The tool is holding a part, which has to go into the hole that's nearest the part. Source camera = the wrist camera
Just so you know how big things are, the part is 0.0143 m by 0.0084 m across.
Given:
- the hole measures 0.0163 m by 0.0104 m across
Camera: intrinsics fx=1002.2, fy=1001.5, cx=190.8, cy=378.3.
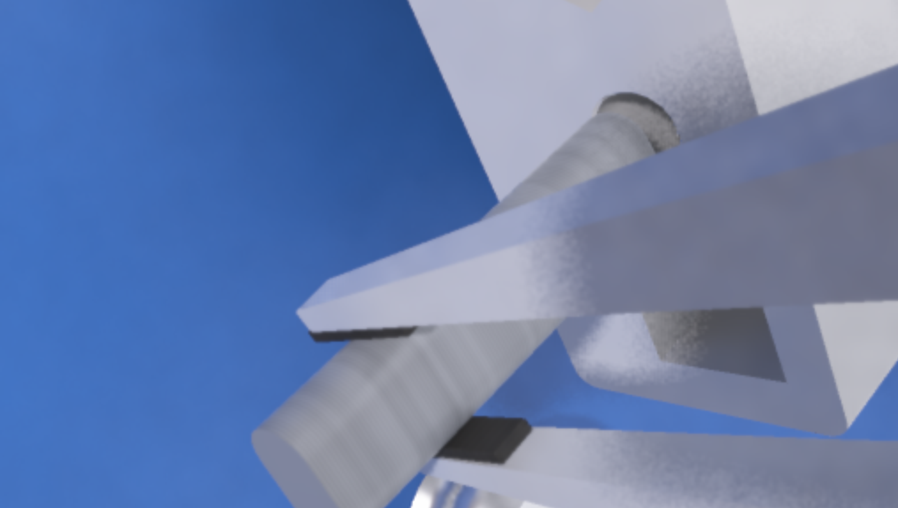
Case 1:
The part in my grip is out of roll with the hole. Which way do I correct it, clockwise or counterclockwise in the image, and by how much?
Clockwise, by 13.4°.
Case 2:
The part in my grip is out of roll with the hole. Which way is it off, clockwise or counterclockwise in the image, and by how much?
Counterclockwise, by 13.4°.
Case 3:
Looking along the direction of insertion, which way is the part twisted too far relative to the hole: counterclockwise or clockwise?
counterclockwise
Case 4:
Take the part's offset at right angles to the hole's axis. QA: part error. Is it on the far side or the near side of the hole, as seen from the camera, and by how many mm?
Near side, 5.0 mm
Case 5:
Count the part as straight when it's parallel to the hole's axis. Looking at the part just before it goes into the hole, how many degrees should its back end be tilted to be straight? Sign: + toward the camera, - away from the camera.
-5.2°
